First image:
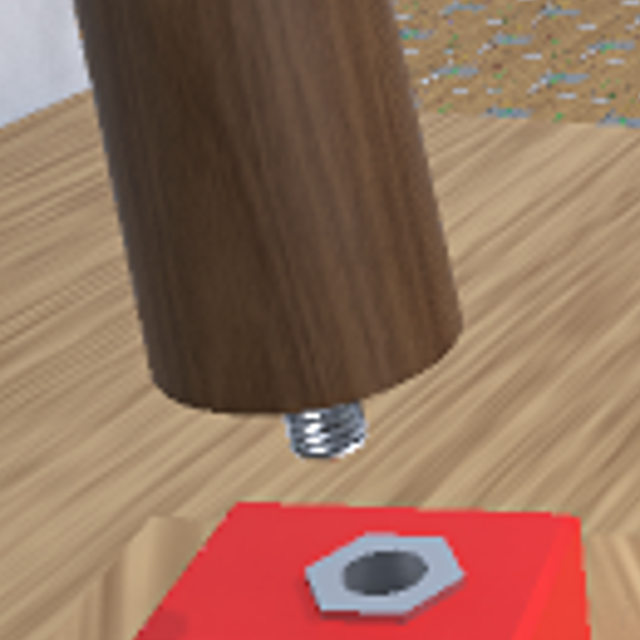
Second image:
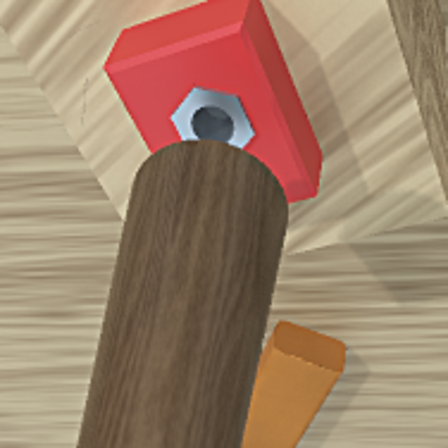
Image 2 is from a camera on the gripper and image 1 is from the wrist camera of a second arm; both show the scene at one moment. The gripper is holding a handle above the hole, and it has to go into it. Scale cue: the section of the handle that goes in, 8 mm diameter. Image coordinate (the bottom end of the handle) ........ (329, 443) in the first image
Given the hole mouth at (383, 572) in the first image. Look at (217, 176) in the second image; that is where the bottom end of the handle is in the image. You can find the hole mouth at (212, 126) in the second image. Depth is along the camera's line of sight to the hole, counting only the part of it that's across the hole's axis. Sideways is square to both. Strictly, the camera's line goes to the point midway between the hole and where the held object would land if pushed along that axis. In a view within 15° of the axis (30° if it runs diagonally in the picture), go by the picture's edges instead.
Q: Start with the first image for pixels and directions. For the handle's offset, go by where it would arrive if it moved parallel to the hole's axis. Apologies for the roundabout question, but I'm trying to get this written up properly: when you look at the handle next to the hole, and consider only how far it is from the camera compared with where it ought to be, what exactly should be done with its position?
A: Move it farther from the camera
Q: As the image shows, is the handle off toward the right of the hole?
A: No
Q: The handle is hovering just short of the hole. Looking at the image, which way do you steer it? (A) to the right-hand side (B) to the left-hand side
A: A
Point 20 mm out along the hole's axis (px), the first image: (356, 404)
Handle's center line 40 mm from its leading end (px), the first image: (244, 45)
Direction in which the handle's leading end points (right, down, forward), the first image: [0.08, 0.83, 0.55]
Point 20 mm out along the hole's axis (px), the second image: (196, 178)
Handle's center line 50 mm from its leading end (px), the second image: (181, 348)
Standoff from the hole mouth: 17.1 mm
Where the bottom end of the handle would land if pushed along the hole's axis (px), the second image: (230, 131)
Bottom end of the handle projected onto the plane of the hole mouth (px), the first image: (354, 586)
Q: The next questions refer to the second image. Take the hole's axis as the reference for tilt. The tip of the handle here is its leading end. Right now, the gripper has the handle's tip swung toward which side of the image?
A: Left
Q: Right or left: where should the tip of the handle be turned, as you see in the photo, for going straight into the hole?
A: right
